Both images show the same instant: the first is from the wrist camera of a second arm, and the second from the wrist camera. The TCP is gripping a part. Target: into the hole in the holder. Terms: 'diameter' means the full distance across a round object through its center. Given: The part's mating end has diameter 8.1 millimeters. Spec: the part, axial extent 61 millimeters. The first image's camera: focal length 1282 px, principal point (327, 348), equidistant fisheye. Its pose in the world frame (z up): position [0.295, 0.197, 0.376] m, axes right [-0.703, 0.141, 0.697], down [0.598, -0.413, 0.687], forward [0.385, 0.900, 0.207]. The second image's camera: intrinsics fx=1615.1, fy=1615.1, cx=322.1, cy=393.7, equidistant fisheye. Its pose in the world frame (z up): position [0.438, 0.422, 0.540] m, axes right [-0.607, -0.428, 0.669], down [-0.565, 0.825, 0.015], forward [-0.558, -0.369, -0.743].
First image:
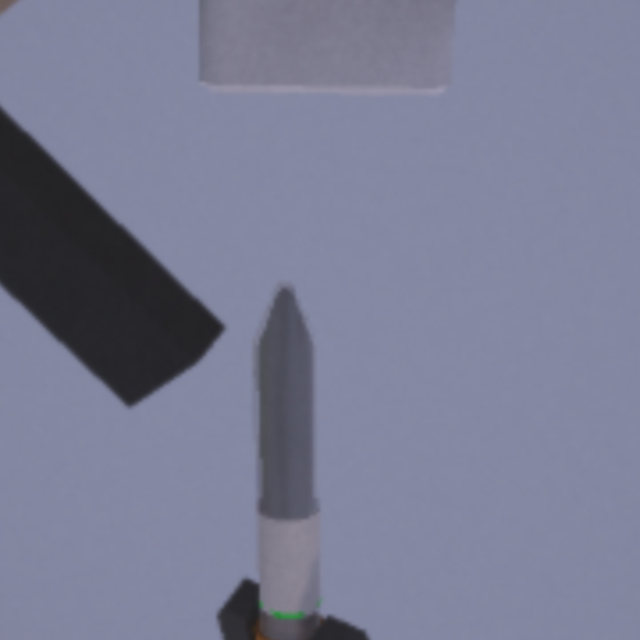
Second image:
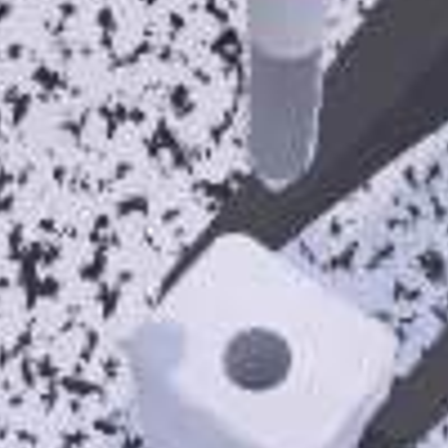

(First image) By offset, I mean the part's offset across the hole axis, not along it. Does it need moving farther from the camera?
Yes.

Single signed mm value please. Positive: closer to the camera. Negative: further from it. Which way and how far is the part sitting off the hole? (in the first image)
11

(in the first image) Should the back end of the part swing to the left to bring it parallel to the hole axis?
Yes

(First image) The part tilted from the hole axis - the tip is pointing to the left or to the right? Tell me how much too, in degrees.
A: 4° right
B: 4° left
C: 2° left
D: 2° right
C

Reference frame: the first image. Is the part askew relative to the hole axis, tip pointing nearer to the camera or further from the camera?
Further

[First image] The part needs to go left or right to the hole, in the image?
Right

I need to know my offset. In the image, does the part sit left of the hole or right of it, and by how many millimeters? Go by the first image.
Left of it, 4 mm
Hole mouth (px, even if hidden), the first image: (327, 68)
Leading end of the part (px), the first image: (285, 284)
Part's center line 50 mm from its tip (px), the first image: (290, 631)
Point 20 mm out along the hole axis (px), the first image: (323, 224)
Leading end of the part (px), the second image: (275, 183)
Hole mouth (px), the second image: (257, 359)
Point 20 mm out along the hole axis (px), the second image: (254, 285)
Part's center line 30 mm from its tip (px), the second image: (287, 25)
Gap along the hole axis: 24 mm
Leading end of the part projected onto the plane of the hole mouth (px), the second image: (276, 279)
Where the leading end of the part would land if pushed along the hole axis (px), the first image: (288, 87)
